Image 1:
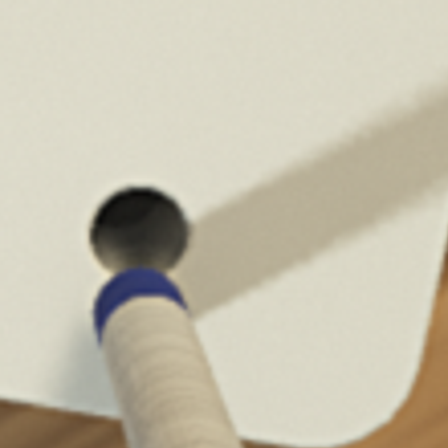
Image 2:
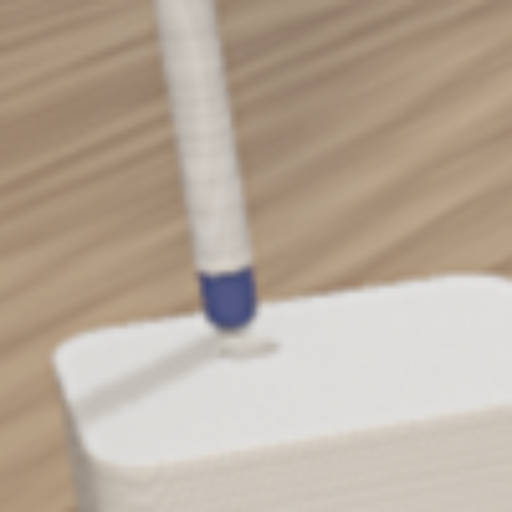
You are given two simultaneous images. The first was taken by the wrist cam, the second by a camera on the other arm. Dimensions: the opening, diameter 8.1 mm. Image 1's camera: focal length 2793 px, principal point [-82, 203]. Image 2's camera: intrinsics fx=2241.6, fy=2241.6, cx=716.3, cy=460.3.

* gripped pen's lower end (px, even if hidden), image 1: [137, 308]
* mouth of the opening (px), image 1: [139, 236]
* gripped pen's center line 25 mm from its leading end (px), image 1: [173, 413]
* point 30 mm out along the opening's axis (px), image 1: [178, 329]
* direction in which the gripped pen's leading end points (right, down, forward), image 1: [-0.03, -0.27, 0.96]
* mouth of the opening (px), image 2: [247, 347]
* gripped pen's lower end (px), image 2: [233, 323]
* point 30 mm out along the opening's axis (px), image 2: [223, 136]
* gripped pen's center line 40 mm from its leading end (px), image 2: [188, 37]
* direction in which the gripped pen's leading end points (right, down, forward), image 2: [0.07, 0.92, 0.38]
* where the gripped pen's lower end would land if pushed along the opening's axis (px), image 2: [234, 334]
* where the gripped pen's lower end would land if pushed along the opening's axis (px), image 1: [135, 303]

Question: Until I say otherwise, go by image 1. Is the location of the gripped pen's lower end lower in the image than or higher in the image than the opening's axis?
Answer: lower

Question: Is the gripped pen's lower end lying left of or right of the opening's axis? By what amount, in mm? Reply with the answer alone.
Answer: left, 0.2 mm

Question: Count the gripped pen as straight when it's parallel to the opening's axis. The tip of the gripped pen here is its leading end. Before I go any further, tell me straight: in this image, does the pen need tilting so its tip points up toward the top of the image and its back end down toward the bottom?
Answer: No

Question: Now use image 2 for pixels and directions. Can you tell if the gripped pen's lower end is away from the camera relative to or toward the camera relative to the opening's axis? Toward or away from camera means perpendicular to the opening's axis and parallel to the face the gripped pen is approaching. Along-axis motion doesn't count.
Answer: away

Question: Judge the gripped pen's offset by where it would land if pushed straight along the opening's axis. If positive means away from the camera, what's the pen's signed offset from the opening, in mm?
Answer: +5.5 mm
